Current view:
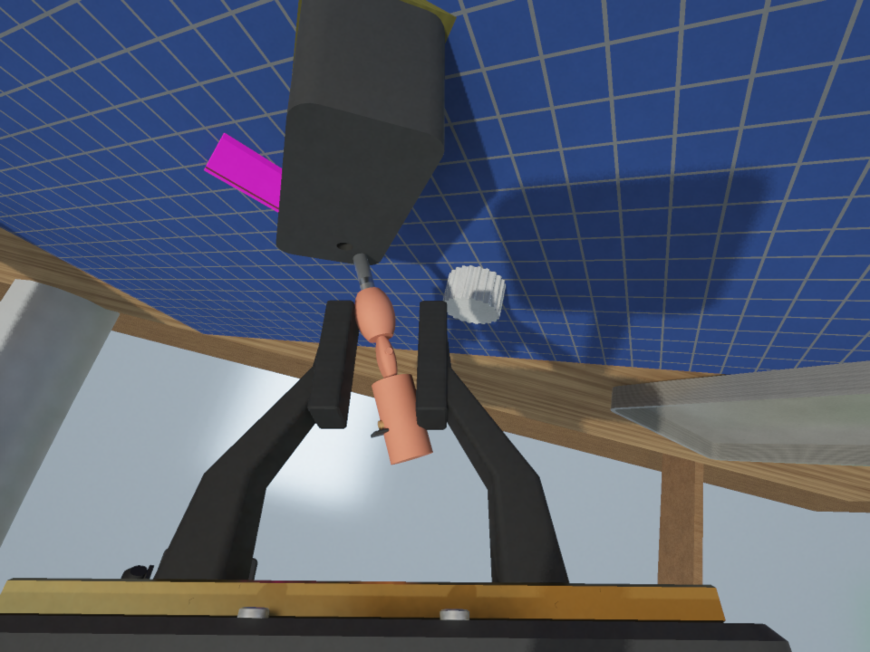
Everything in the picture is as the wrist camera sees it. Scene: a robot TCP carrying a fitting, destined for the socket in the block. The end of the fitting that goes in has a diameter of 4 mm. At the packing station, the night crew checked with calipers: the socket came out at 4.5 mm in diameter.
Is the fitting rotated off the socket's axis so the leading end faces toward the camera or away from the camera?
Away
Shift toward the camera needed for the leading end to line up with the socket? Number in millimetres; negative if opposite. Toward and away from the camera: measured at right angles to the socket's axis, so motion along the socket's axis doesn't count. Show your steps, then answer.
Leading end at x=359, y=256, socket at x=344, y=246
Gap along the axis ≈ 0.7 mm
Pushed straight in, it lands at x=359, y=254
Its miss has a component of 6.6 px away from the camera
Scale that way ≈ 1.6 px/mm
Offset = 6.6 / 1.6 = 4.1 mm
So: 4.1
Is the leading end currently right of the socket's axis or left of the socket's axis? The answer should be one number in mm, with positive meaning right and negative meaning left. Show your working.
Leading end at x=359, y=256, socket at x=344, y=246
Gap along the axis ≈ 0.7 mm
Pushed straight in, it lands at x=359, y=254
Its miss has a component of 15.6 px right
Scale that way ≈ 3.64 px/mm
Offset = 15.6 / 3.64 = 4.3 mm
So: 4.3
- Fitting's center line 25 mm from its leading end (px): x=380, y=337
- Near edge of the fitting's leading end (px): x=360, y=253
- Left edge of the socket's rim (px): x=336, y=245
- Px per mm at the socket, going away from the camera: 1.7
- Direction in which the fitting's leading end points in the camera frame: [-0.28, -0.91, 0.30]
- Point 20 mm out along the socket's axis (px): x=339, y=315
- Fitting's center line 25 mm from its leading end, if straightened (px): x=354, y=341
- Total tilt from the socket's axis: 17 degrees
